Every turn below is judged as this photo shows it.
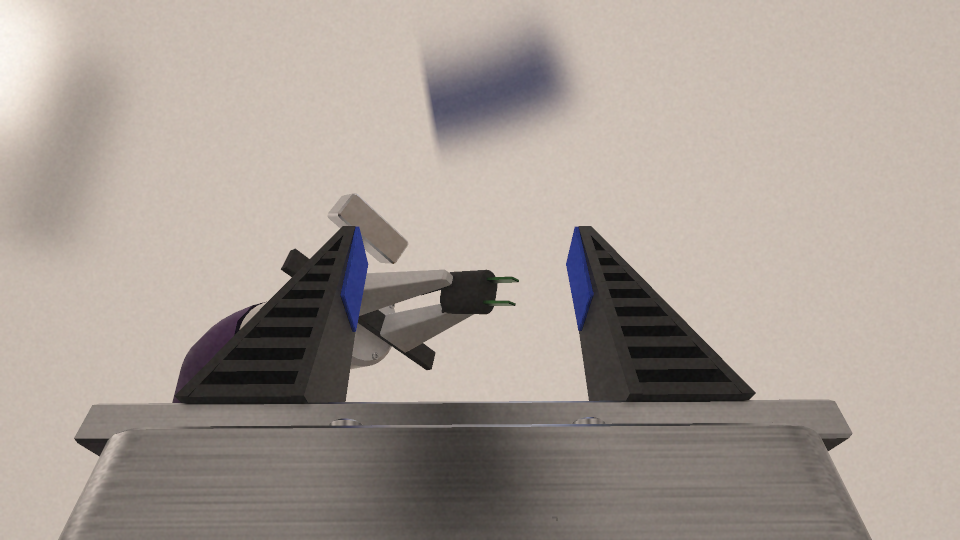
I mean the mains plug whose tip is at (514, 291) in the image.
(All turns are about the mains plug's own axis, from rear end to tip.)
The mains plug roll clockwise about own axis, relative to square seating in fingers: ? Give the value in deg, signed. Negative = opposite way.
-18

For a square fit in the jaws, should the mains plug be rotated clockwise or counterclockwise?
clockwise
